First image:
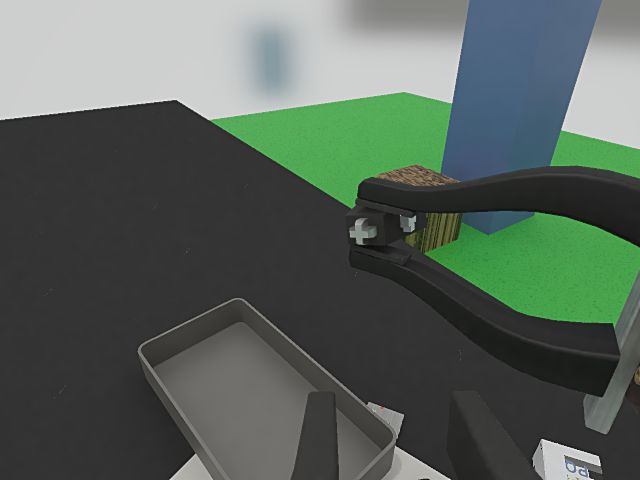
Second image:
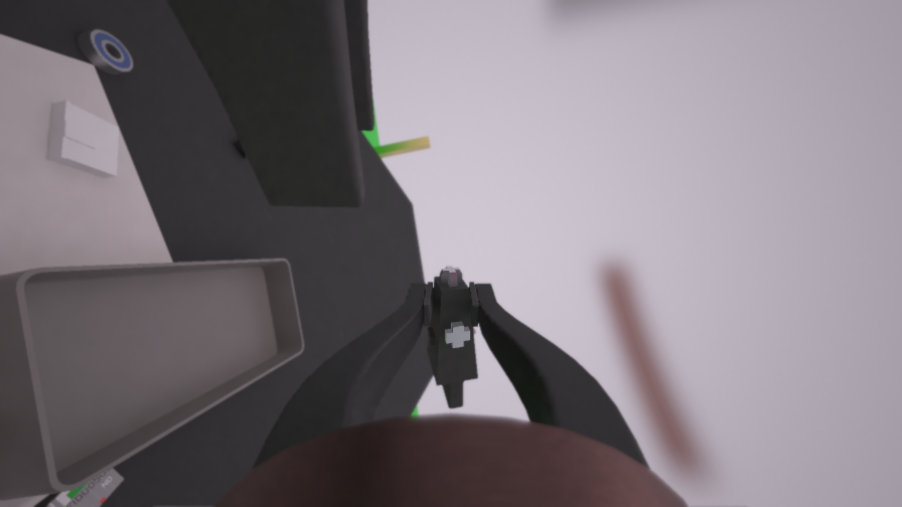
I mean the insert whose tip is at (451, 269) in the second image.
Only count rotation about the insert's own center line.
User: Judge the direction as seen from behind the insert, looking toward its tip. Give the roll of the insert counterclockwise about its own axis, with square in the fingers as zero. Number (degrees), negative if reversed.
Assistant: -14

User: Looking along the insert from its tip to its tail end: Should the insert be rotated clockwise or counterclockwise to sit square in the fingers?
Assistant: Clockwise

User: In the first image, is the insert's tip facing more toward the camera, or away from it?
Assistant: Toward

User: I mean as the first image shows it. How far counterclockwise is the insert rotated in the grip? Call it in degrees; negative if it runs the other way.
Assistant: 14
